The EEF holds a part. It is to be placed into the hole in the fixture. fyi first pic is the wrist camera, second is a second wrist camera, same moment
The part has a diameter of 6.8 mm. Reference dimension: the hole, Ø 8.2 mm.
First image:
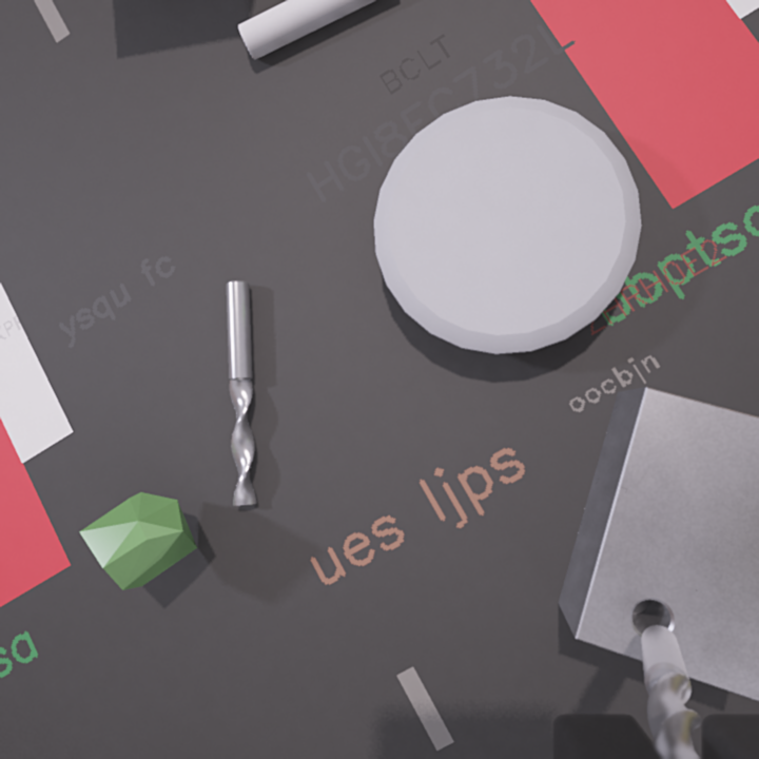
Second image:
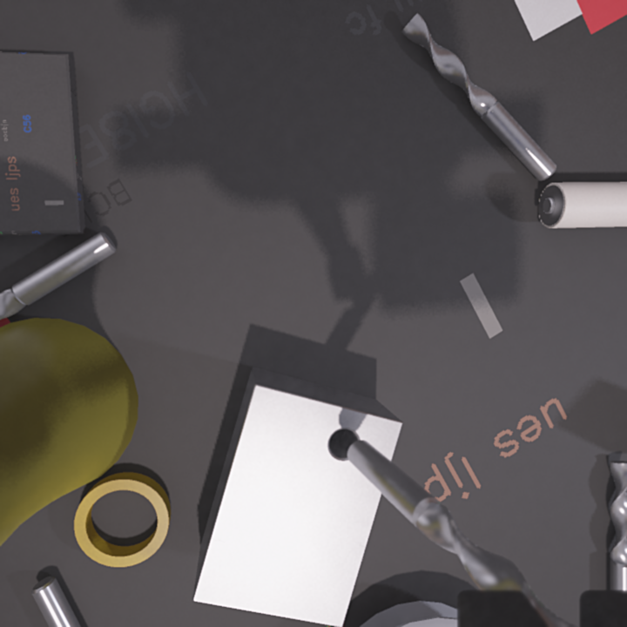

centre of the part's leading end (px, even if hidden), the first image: (659, 641)
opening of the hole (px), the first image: (652, 619)
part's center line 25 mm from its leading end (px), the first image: (666, 677)
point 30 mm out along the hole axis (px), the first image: (705, 677)
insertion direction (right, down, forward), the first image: [0.15, 0.07, 0.99]
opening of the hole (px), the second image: (344, 444)
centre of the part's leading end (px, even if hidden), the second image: (358, 451)
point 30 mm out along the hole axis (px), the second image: (374, 491)
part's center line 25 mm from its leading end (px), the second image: (416, 503)
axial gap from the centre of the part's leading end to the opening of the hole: 9.8 mm
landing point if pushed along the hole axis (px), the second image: (349, 438)
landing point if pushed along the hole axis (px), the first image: (645, 625)

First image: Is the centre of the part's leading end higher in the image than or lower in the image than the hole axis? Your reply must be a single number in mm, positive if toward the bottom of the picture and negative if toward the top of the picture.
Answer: 1.5

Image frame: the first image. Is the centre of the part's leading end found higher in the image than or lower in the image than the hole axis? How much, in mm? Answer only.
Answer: 1.5 mm lower

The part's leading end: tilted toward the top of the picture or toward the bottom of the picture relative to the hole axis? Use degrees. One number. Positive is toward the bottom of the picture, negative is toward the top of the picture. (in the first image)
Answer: 6

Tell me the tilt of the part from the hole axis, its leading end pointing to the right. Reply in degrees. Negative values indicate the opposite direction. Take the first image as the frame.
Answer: 14

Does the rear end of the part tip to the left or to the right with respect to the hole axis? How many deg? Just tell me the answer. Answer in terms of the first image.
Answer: 14 degrees left

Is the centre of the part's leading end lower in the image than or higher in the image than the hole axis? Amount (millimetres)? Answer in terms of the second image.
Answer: 1.5 mm higher

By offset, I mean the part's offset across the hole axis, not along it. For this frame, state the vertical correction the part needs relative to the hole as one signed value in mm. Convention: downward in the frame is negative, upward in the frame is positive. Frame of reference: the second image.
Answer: -1.5 mm
